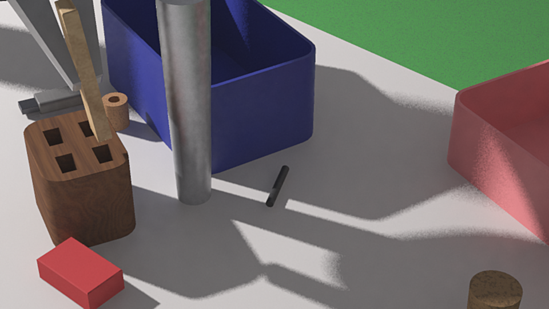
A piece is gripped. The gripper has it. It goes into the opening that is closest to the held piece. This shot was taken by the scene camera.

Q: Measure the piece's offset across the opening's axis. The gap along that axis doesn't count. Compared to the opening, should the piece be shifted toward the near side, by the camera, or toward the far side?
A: Toward the near side, 4 mm.
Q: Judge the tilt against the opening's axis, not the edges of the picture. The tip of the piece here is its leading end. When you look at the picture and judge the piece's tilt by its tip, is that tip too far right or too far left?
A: The tip is too far right.
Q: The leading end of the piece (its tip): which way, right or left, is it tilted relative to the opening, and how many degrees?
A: Right, 7°
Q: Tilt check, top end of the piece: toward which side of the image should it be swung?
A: Right
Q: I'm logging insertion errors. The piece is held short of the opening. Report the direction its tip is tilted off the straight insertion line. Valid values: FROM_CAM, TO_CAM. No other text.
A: FROM_CAM
